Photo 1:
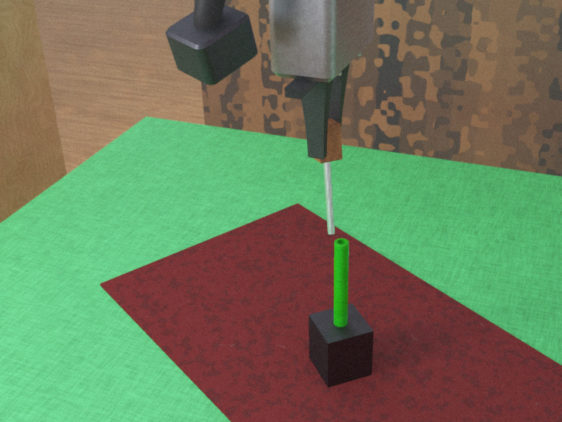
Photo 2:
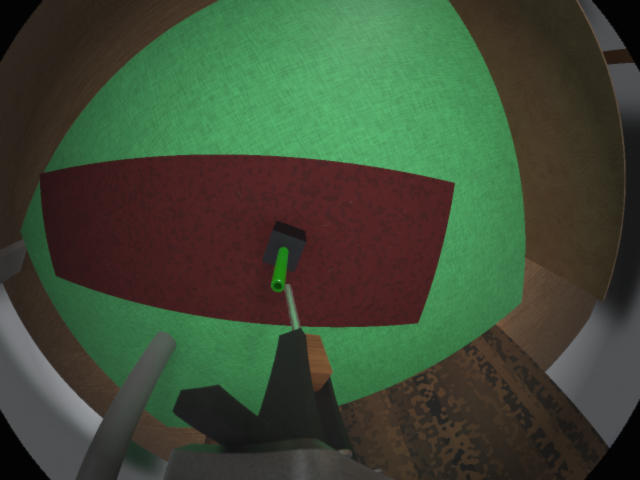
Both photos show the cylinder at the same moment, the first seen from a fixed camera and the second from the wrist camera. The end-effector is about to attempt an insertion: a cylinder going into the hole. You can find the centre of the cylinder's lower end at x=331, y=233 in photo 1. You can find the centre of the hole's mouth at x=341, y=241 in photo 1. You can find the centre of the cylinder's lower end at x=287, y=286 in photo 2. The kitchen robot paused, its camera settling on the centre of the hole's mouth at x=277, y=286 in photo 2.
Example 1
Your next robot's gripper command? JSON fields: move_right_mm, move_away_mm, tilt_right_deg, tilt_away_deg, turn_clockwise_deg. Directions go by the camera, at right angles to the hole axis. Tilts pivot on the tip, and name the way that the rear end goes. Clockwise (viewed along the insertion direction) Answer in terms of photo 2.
{"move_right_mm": -6.3, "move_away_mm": 3.3, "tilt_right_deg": -9, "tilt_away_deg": -2, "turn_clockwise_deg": 0}
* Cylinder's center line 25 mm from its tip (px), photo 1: x=329, y=196
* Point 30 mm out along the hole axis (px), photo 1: x=342, y=200
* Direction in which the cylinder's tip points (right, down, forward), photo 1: [0.08, 0.93, 0.37]
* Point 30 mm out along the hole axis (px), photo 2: x=273, y=313
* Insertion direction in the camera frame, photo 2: [-0.08, -0.29, 0.95]
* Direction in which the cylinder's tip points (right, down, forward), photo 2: [-0.22, -0.34, 0.91]
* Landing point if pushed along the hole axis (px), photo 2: x=287, y=283
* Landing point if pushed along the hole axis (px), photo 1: x=331, y=239
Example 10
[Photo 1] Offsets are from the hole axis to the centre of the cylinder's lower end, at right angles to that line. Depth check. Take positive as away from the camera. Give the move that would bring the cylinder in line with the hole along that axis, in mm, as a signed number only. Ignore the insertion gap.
-3
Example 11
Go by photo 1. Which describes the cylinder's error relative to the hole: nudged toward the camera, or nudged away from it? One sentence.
It's nudged away from the camera.
